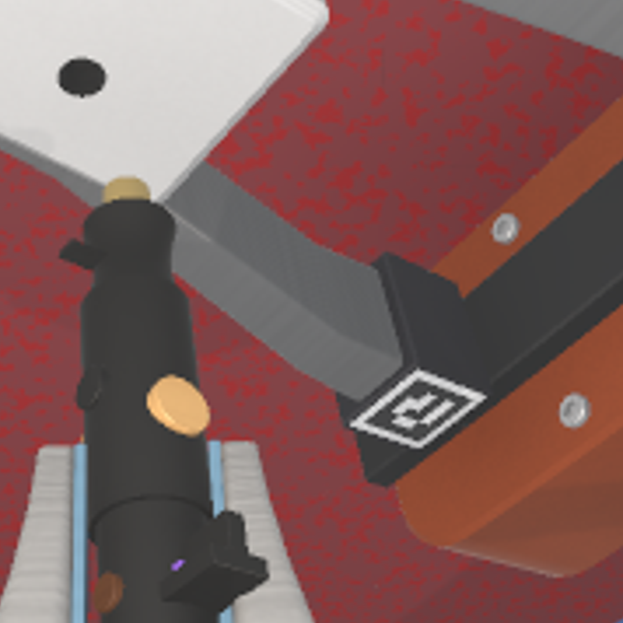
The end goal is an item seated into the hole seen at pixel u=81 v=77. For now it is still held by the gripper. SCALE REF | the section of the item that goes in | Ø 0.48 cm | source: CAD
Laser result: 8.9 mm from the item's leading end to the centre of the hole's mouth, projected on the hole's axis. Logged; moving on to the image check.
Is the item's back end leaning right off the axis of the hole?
Yes
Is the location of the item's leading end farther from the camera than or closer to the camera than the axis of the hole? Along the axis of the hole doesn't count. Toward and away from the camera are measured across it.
Farther
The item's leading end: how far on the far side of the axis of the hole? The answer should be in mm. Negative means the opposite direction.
8
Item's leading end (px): [126, 192]
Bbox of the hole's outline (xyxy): [57, 58, 106, 97]
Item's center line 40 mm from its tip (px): [152, 532]
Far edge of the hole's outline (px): [82, 97]
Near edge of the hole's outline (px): [81, 57]
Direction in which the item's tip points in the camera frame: [-0.08, -0.71, 0.70]
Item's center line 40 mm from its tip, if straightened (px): [136, 527]
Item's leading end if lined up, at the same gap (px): [80, 132]
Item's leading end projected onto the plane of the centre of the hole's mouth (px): [124, 137]
